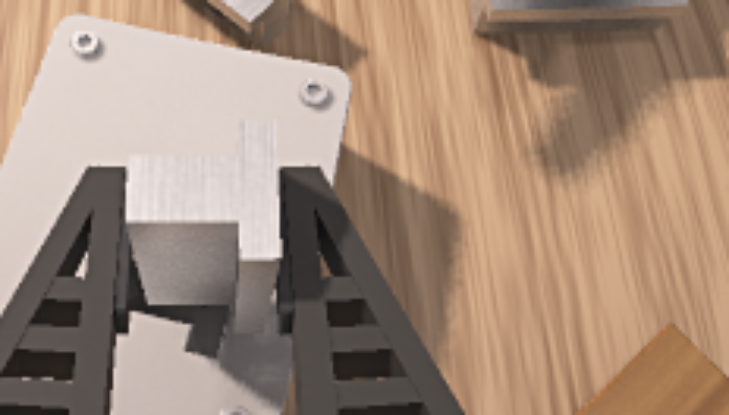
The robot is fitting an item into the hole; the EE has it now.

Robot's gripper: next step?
Tilt the item's top 3° away from the viewer, pivoting on its lower end. Turn it 14° clockwise, as seen from its top. Shift the item 4 mm to the left. Then push it straight in.

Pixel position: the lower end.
[205, 280]

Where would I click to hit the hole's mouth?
[175, 295]

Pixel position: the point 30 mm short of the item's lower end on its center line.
[203, 209]

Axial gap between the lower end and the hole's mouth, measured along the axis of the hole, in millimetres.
7 mm

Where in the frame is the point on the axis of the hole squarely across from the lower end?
[174, 281]

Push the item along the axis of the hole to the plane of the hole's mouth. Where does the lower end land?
[206, 294]
